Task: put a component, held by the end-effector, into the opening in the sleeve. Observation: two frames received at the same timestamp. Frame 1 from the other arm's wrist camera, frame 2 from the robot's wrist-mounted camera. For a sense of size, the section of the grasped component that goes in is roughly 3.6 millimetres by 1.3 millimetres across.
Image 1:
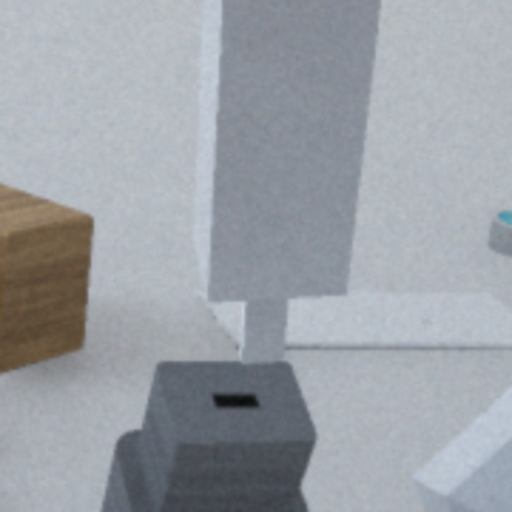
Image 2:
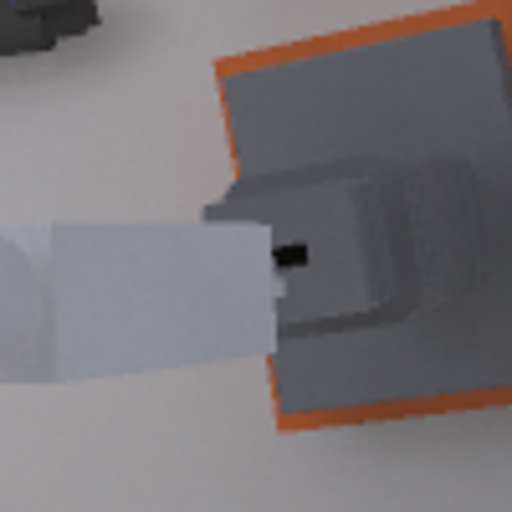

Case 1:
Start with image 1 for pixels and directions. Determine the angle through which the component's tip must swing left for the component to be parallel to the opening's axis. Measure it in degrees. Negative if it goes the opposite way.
9
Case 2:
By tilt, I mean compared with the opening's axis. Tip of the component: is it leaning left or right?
Right.
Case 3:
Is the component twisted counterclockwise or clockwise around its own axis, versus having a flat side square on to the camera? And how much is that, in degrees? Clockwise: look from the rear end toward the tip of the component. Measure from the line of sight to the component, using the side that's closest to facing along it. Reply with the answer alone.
Counterclockwise, 11°
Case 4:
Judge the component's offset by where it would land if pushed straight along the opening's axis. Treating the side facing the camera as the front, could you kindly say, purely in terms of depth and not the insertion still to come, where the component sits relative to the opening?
In front of it
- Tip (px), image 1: (261, 358)
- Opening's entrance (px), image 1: (235, 400)
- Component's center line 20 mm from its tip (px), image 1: (277, 151)
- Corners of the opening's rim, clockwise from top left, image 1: (211, 394), (255, 393), (260, 407), (216, 408)
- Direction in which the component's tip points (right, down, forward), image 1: [0.02, 0.71, 0.70]
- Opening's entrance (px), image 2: (283, 257)
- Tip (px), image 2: (265, 288)
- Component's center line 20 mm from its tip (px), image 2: (125, 296)
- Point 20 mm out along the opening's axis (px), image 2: (195, 277)
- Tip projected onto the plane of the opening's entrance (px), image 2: (291, 280)
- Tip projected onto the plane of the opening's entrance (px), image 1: (244, 415)
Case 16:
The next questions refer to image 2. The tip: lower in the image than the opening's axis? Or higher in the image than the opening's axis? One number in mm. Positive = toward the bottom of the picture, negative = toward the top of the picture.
2.0
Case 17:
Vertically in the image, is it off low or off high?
Low
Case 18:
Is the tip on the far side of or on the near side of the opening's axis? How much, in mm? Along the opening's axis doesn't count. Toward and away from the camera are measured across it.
Near side, 0.2 mm
